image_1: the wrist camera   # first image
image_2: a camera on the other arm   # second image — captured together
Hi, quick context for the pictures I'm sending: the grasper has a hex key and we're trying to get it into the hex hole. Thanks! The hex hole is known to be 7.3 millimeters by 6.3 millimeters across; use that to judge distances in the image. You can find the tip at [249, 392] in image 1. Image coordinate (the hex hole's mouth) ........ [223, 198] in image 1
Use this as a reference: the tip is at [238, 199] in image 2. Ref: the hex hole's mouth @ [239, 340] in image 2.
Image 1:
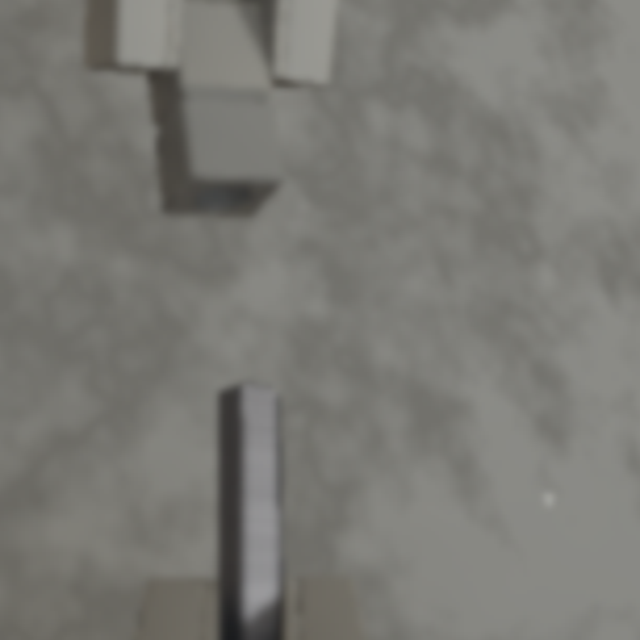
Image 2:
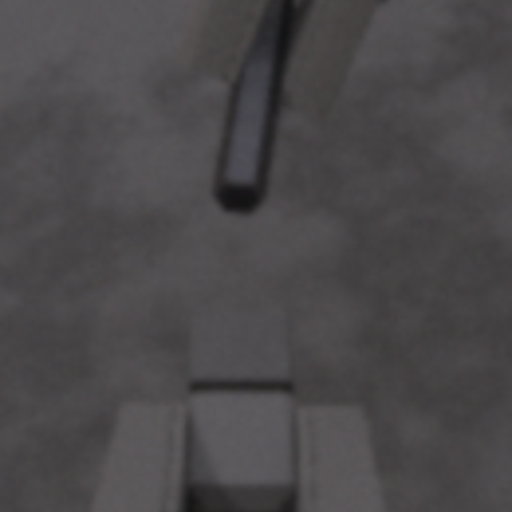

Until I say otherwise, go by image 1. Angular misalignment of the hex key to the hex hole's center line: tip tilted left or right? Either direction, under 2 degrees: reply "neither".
right

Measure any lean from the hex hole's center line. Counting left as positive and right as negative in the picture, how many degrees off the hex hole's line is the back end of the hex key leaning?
7°

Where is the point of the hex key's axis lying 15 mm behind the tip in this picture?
[250, 536]

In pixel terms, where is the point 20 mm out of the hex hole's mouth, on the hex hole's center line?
[246, 373]

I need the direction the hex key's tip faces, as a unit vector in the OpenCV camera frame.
[-0.01, -0.86, 0.51]

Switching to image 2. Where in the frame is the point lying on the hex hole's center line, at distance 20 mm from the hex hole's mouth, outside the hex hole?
[238, 210]

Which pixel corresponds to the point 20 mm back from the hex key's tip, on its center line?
[256, 91]

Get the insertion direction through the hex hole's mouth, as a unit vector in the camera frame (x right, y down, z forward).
[0.02, 0.61, -0.79]

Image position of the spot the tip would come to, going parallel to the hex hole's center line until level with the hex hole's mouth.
[239, 341]

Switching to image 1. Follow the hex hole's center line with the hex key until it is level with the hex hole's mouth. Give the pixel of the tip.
[224, 198]
